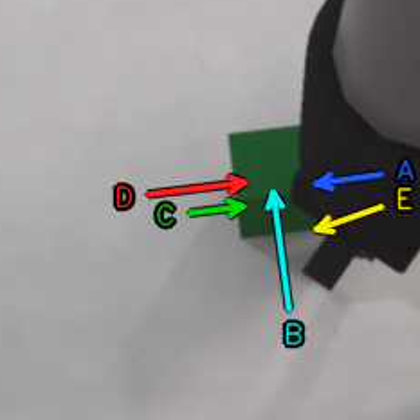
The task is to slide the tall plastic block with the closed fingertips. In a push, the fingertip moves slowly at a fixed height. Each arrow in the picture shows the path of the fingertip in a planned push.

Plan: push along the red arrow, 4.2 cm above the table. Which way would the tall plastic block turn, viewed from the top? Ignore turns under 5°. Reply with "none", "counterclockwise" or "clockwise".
none
